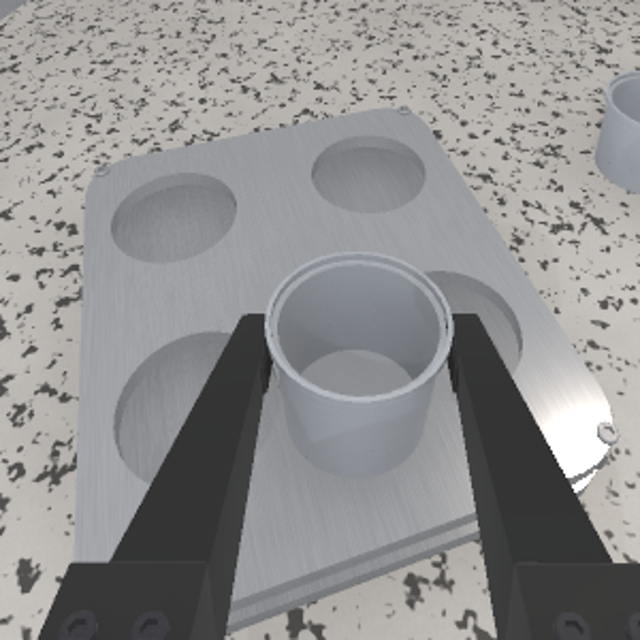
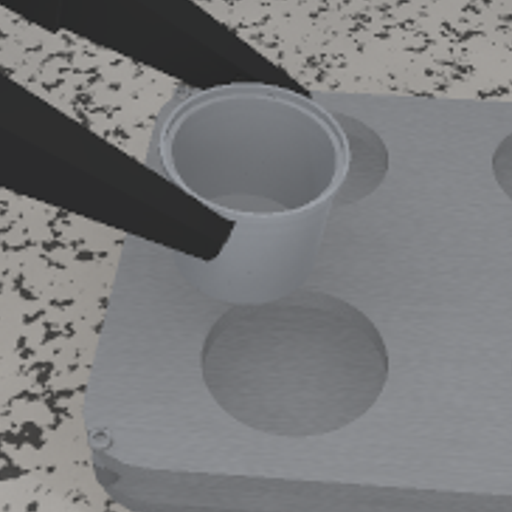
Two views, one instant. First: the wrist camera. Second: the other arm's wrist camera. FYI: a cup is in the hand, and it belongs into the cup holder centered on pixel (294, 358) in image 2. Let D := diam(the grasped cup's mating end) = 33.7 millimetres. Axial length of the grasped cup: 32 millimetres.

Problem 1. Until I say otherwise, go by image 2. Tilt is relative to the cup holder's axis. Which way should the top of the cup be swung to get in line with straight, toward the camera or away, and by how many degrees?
Away from the camera, 4.0°

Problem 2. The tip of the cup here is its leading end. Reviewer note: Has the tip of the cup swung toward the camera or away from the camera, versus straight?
The tip has swung 4.0° away from the camera.

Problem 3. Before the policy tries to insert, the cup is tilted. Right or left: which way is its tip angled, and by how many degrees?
Left, 5.0 degrees

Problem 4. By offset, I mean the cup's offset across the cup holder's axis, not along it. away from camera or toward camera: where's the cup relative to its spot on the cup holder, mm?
away from camera, 31.1 mm

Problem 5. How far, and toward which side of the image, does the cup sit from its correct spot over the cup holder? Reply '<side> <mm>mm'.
left 11.3mm

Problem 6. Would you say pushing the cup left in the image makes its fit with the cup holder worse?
Yes

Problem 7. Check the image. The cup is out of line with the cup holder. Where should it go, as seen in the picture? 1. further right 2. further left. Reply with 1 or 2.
1
